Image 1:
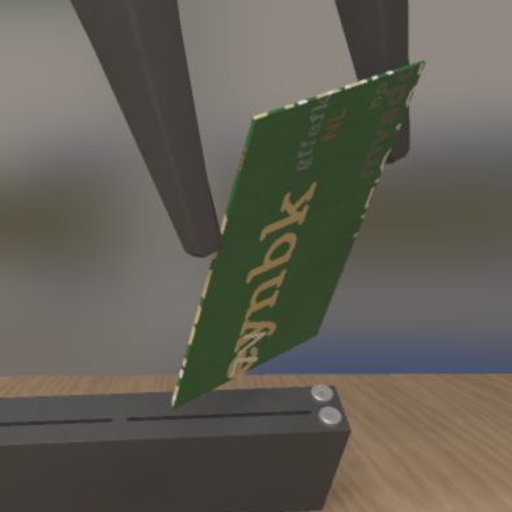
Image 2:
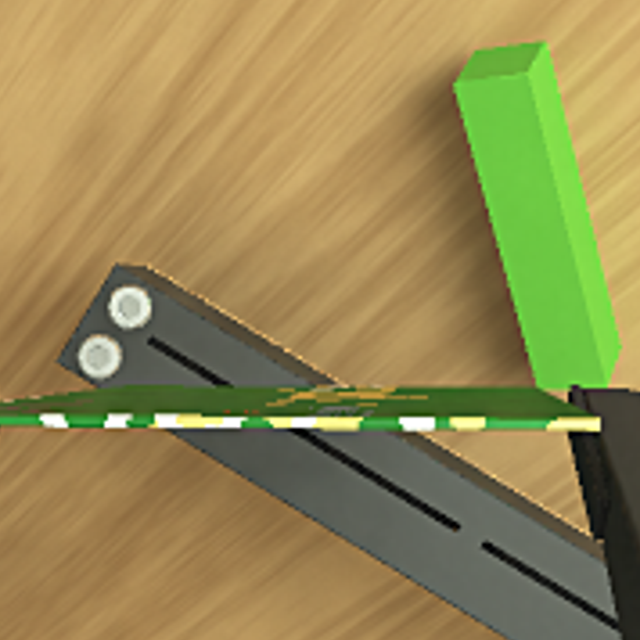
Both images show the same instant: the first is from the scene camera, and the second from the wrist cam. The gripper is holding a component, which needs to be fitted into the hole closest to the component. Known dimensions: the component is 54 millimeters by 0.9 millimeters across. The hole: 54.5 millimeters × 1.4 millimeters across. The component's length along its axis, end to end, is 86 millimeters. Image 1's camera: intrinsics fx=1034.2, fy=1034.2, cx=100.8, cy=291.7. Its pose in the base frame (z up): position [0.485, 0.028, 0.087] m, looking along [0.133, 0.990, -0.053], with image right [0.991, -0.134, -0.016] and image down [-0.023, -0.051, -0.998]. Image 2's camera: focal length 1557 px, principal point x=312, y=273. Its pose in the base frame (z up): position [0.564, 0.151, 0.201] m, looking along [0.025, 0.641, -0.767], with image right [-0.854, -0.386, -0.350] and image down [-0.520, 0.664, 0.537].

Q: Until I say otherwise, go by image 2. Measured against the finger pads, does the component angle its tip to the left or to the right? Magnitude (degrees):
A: right, 5.0 degrees

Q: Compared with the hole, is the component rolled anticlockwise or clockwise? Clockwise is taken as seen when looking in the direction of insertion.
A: anticlockwise

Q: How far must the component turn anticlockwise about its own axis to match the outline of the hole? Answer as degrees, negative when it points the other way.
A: -31.3

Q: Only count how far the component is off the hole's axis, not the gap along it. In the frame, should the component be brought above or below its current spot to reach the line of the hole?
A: Below

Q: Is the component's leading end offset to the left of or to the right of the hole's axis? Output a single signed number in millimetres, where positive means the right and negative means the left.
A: 4

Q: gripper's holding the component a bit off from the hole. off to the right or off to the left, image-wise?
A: to the right

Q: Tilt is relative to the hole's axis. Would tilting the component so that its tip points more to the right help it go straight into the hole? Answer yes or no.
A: no

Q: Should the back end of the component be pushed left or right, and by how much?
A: Right, 3.7°

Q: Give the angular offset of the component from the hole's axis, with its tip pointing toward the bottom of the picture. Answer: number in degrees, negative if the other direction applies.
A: 1.9

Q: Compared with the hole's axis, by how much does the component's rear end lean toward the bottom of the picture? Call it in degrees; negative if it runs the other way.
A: -1.9
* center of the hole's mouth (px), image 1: x=220, y=415
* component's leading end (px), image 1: x=247, y=370
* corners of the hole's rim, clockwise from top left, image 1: x=129, y=417, x=307, y=410, x=308, y=414, x=130, y=421
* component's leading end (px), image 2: x=328, y=389
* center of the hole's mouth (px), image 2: x=303, y=433
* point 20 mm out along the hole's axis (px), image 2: x=299, y=447
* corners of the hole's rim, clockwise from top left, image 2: x=156, y=338, x=456, y=521, x=451, y=529, x=151, y=346
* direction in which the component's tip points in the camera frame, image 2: [0.09, 0.05, 1.00]
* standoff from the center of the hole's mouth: 29 mm
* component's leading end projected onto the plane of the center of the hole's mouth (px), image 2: x=331, y=377
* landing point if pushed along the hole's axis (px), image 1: x=229, y=441

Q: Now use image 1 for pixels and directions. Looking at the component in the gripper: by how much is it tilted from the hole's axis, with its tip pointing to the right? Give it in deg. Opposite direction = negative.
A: -3.8

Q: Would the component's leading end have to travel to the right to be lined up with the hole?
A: no

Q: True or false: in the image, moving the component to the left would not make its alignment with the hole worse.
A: True

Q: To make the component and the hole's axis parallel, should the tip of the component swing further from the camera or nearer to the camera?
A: further

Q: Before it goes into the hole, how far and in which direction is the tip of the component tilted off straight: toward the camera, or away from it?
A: 1.8° toward the camera
